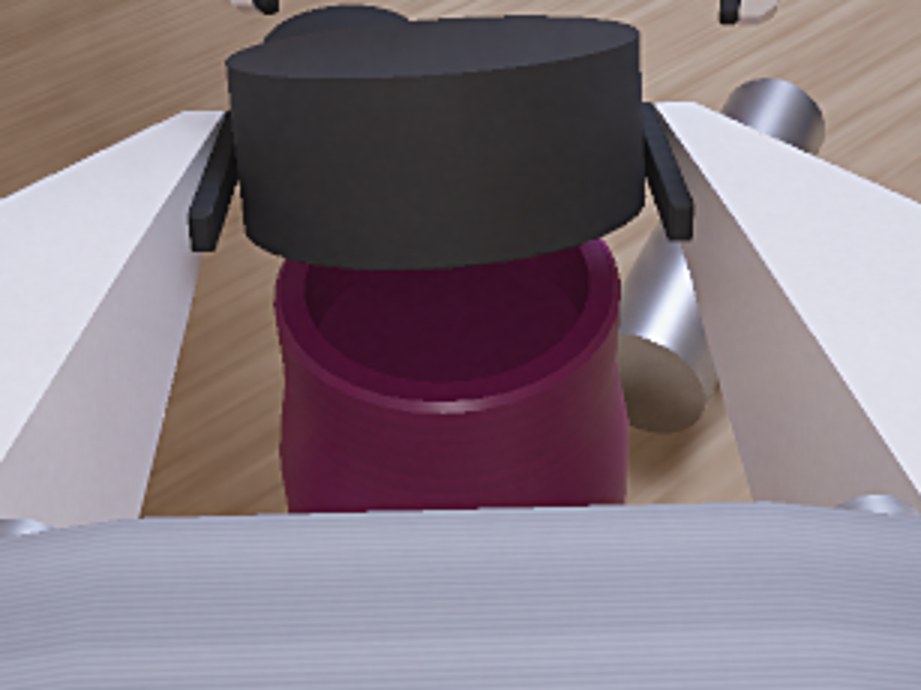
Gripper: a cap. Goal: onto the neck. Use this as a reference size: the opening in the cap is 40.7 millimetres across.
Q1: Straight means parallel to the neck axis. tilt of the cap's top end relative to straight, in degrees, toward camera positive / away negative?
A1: -24.2°
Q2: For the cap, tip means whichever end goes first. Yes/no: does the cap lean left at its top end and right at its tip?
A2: yes
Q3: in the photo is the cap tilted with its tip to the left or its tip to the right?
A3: right
